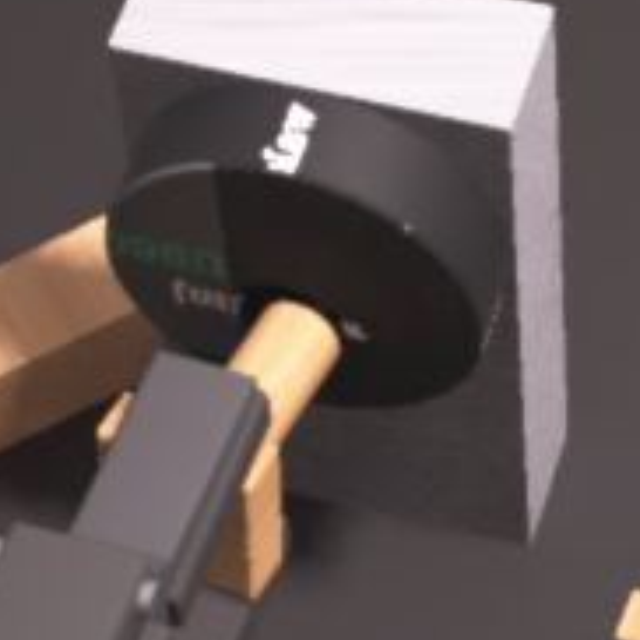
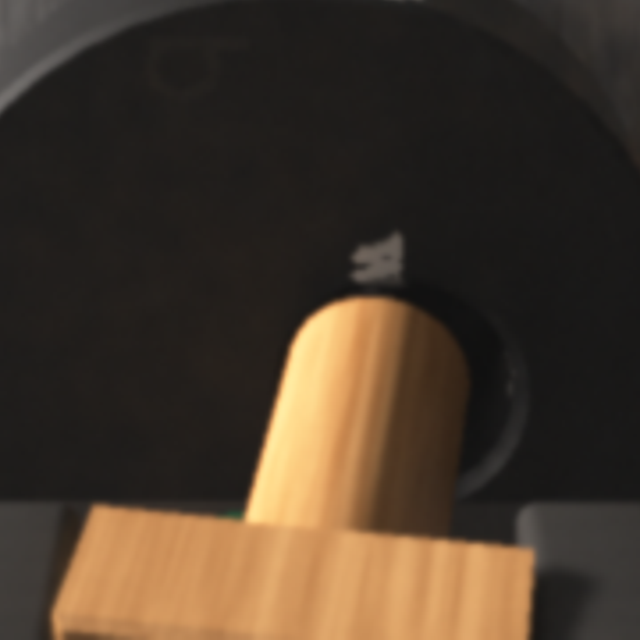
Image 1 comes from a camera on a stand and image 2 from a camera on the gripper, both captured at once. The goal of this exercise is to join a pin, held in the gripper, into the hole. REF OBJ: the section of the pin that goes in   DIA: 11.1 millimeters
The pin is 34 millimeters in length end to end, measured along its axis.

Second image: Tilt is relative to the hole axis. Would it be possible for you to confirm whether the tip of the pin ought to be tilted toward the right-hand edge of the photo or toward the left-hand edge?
It ought to be tilted toward the left-hand edge.
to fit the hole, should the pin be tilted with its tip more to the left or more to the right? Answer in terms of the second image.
left
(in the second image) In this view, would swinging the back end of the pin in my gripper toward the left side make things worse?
Yes
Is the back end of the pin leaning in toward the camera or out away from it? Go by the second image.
away
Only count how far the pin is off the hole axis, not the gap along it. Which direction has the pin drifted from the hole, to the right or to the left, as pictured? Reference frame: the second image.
It has drifted to the left.
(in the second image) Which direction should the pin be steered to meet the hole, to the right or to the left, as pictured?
It should be steered to the right.
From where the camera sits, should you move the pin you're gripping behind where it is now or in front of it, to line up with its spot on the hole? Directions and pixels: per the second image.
Behind
